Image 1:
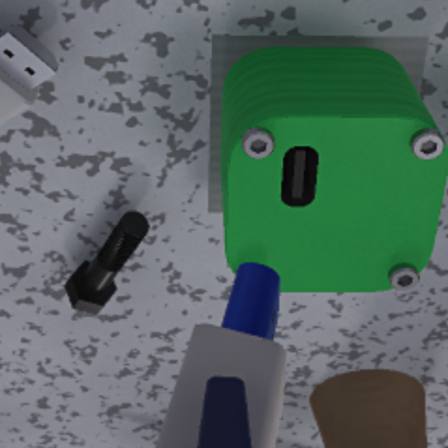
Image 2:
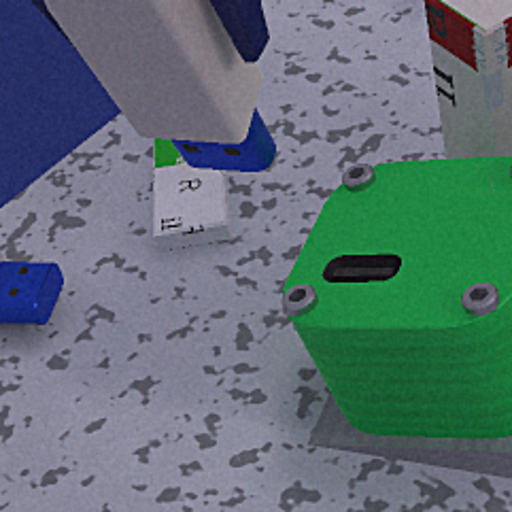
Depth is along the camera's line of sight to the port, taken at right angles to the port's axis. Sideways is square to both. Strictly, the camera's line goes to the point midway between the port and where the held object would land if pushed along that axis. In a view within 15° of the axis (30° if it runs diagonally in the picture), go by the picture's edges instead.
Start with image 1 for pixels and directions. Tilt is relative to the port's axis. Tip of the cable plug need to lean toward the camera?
No
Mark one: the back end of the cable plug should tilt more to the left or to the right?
right
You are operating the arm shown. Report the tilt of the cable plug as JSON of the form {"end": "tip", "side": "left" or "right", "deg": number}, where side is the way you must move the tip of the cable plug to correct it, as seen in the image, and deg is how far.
{"end": "tip", "side": "left", "deg": 18.5}
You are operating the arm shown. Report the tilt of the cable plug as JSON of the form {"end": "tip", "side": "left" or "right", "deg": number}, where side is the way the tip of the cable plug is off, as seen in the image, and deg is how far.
{"end": "tip", "side": "right", "deg": 18.5}
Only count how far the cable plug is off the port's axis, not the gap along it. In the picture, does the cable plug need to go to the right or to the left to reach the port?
It needs to go to the right.
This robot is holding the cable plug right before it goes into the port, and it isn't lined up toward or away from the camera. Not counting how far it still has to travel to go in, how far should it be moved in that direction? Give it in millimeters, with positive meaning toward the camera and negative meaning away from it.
-7 mm
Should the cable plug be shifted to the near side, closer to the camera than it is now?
No
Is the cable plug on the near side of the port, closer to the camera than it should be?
Yes
